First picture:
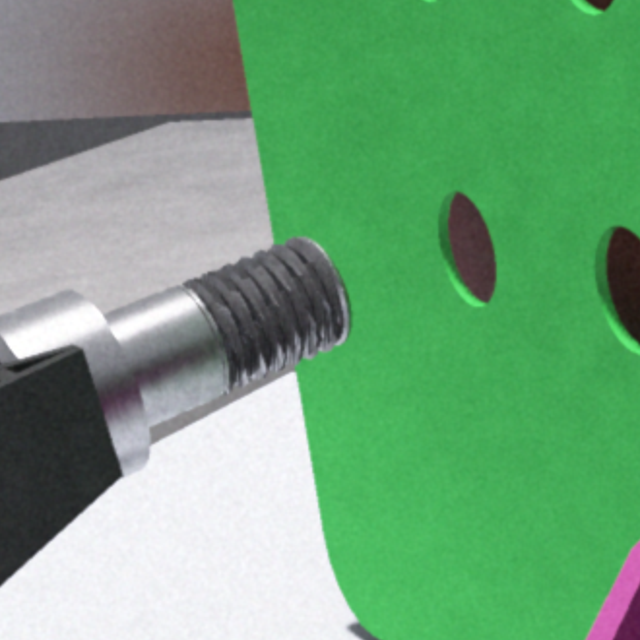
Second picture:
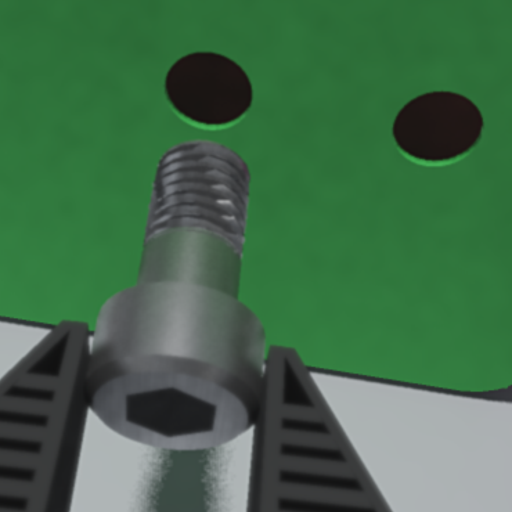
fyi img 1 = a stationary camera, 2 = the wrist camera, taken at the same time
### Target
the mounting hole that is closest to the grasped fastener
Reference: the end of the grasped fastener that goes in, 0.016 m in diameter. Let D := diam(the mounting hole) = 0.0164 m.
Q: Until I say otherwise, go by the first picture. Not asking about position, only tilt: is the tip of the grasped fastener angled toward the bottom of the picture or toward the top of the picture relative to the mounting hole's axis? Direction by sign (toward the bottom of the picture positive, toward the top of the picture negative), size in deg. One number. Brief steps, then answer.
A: Tip at [322, 289]
30 mm back along its center line: [121, 372]
If it were straight, that would be at [110, 343]
The difference has a component of 30.5 px toward the bottom of the picture
At about 7.88 px/mm, that's 30.5 / 7.88 = 3.9 mm
Its rear end leans asin(3.9 / 30) = 7° that way, so its tip points toward the top of the picture
Answer: -7
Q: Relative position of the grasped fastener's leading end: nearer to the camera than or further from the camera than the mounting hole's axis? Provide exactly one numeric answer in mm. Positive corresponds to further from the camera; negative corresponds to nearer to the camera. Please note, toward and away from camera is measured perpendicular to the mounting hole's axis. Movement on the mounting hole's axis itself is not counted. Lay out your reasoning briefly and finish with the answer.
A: The first picture: tip at [322, 289], mounting hole at [466, 249]
The second picture: tip at [203, 172], mounting hole at [208, 92]
Let g be the gap along the axis, d the offset away from the first picture's camera, and s the offset downward in the first picture
s ≈ 0.4 mm
In the first picture it looks 19.9 mm out along the axis: 0.9 g + 0.44 d = 19.9
In the second picture it looks 2.4 mm across the axis (right is positive): -0.94 d + 0.35 s = 2.4
Solving: g = 23.3 mm, d = -2.4 mm
Answer: -2.4
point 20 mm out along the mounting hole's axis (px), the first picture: [337, 282]
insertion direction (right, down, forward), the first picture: [0.84, -0.24, 0.49]
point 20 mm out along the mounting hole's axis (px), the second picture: [192, 159]
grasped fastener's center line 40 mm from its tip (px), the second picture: [175, 374]
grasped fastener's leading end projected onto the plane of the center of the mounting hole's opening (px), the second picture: [221, 93]
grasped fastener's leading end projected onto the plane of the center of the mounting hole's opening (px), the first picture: [474, 250]
